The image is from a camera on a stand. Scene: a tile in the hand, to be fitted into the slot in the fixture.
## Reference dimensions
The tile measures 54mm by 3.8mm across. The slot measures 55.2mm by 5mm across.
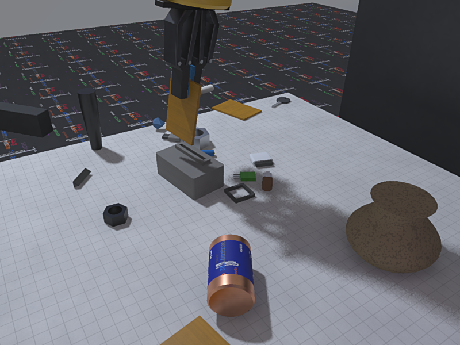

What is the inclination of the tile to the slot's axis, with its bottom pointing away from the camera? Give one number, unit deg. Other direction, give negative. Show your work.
If it were straight, the tile would be seen about 63° from end-on
It's seen about 65° from end-on
Its top leans 65 - 63 = 2° away from the camera, so its bottom points toward the camera
Answer: -2
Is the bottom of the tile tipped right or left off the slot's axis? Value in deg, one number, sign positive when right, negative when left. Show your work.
Bottom at [179, 137]
30 mm back along its center line: [181, 115]
If it were straight, that would be at [178, 116]
The difference has a component of 3.7 px right
At about 0.79 px/mm, that's 3.7 / 0.79 = 4.7 mm
Its top leans asin(4.7 / 30) = 9° that way, so its bottom points left
Answer: -9
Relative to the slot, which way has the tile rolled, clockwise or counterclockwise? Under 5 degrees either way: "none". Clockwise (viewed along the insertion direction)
none
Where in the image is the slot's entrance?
[192, 151]
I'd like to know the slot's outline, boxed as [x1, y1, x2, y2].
[179, 143, 206, 159]
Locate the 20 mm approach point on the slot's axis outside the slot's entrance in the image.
[191, 138]
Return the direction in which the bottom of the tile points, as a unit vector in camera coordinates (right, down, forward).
[-0.16, 0.86, 0.48]
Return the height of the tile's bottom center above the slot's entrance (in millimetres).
28.0
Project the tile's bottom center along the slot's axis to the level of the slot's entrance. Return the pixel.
[180, 155]
